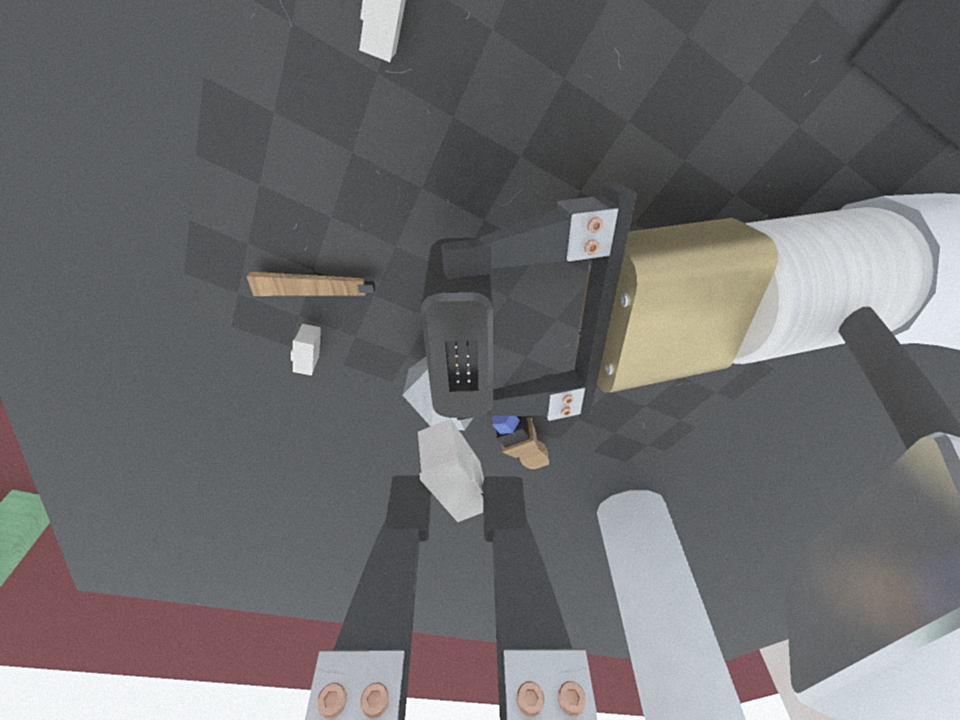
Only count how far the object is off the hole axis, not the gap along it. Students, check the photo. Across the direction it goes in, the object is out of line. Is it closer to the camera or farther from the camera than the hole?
Farther
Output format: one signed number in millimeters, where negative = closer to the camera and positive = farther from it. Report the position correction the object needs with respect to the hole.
-4.6
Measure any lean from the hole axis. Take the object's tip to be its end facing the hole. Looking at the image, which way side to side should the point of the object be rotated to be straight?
Right
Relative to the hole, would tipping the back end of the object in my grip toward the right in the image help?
No
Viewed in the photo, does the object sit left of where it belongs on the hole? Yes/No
Yes
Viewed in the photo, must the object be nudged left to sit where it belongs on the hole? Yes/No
No
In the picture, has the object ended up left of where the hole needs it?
Yes
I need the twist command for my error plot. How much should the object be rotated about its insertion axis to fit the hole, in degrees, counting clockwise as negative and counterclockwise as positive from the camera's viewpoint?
-21°
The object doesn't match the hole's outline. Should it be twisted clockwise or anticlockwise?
clockwise
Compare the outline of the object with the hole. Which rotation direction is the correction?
Clockwise
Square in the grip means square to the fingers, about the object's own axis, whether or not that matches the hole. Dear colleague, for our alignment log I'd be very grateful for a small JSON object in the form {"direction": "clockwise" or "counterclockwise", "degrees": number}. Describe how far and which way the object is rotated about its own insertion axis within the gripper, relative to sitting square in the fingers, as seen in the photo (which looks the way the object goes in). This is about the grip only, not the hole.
{"direction": "counterclockwise", "degrees": 25}
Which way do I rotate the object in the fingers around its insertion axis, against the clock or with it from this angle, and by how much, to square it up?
With the clock, 25°
